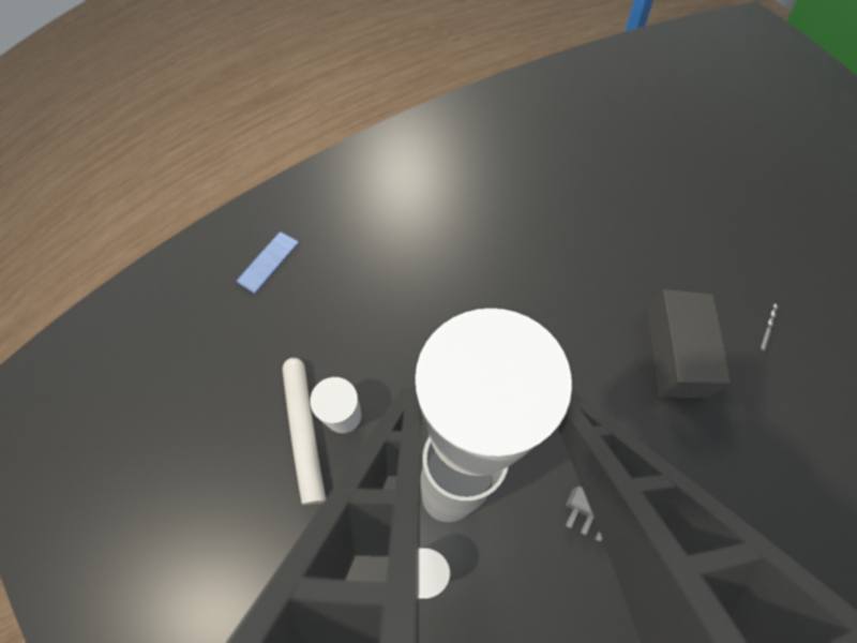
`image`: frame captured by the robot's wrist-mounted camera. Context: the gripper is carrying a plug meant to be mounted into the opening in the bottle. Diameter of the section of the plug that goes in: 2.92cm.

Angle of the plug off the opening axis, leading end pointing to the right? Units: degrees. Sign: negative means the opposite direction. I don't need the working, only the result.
1

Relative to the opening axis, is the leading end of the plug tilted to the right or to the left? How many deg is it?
Right, 1°

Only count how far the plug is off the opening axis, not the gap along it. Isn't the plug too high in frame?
No

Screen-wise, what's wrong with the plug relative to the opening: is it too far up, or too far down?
It's too far down on the screen.

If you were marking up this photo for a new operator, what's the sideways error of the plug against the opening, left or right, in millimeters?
Left, 0.8 mm

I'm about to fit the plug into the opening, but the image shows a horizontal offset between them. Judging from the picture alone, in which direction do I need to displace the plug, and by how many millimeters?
Right, 0.8 mm.

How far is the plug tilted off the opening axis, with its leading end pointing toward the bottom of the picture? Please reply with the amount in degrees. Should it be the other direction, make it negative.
1

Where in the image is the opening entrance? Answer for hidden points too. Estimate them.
[466, 458]

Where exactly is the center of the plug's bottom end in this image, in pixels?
[478, 427]

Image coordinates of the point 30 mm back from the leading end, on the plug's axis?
[490, 390]

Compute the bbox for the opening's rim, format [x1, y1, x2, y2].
[427, 420, 504, 496]

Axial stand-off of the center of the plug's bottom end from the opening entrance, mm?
Unclear when looking along the axis: probably 39 to 58 mm. A look from the side would help.

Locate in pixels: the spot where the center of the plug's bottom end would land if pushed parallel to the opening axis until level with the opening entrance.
[464, 460]
